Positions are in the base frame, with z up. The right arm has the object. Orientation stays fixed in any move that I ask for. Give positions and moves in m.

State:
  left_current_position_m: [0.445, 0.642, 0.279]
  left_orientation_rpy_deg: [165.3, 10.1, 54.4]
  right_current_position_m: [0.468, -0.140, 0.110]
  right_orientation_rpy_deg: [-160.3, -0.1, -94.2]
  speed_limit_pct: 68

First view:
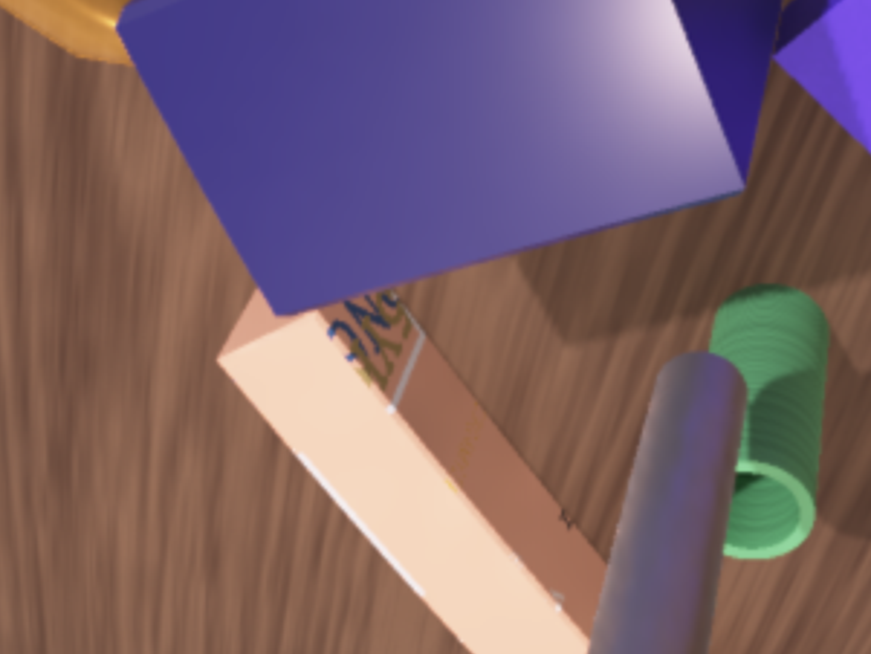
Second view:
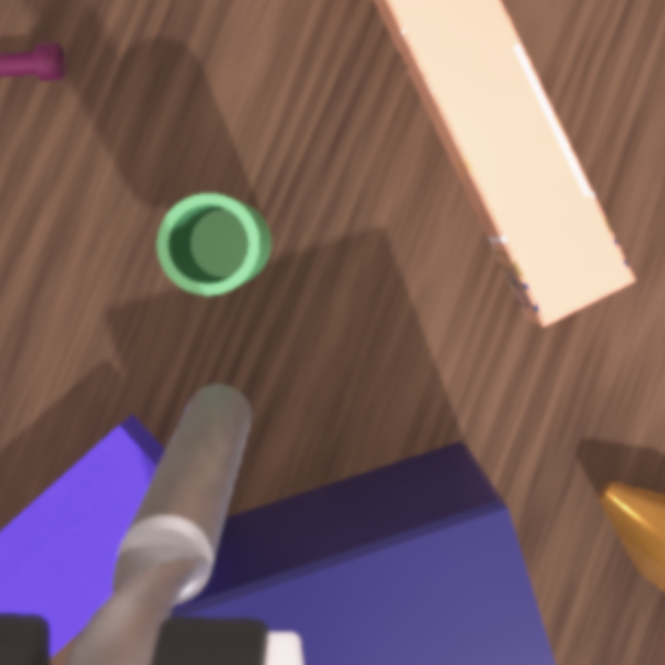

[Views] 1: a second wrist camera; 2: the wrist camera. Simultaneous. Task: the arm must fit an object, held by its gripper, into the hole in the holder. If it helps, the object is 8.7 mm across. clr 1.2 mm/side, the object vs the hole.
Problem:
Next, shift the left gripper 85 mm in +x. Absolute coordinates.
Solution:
[0.530, 0.642, 0.279]
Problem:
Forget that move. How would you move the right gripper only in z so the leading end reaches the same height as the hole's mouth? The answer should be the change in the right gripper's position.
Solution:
[0.000, 0.000, -0.008]
